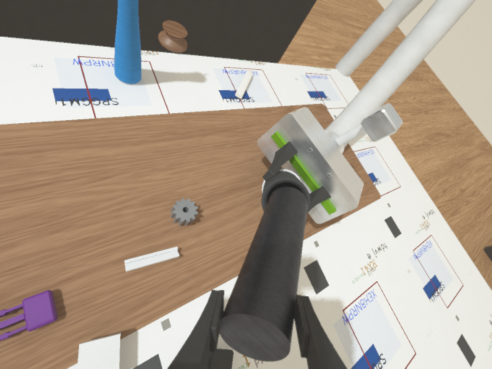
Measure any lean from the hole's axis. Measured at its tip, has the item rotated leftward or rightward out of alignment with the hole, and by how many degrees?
Rightward, 11°

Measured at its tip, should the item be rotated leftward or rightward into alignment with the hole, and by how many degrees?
Leftward, 11°

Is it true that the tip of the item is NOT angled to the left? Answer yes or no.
yes

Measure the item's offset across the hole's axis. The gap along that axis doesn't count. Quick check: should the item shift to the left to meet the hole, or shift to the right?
It should shift to the left.

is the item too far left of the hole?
no

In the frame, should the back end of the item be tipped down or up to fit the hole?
up

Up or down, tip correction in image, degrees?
Down 18°

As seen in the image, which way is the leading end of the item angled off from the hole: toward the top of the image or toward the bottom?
top
